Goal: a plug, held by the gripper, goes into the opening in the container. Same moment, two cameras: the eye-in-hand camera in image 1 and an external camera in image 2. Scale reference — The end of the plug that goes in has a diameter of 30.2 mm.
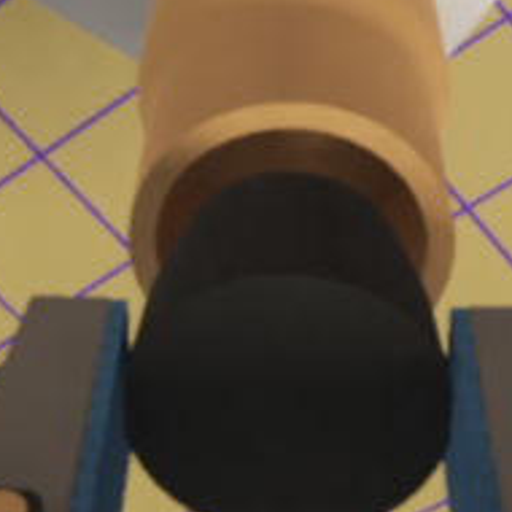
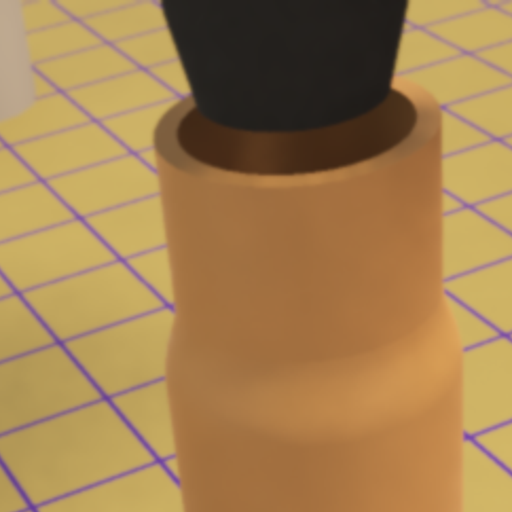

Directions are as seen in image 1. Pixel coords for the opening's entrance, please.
(290, 246)
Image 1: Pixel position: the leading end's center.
(289, 267)
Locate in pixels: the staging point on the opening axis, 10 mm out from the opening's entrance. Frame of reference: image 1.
(290, 300)
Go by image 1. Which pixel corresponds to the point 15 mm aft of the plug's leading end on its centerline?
(287, 354)
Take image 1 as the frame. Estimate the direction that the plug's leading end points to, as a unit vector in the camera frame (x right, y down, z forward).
[0.05, -0.42, 0.91]
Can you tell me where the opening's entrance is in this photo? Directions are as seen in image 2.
(296, 122)
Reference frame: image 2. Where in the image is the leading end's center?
(292, 91)
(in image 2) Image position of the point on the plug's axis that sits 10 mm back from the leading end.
(287, 13)
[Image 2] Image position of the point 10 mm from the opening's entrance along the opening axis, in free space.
(290, 46)
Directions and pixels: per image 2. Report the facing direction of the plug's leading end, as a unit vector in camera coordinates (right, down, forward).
[0.10, 0.79, 0.60]
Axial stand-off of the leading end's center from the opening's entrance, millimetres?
4 mm
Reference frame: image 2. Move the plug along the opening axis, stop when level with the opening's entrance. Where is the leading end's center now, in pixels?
(294, 121)
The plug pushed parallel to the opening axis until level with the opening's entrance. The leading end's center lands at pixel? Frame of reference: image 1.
(289, 245)
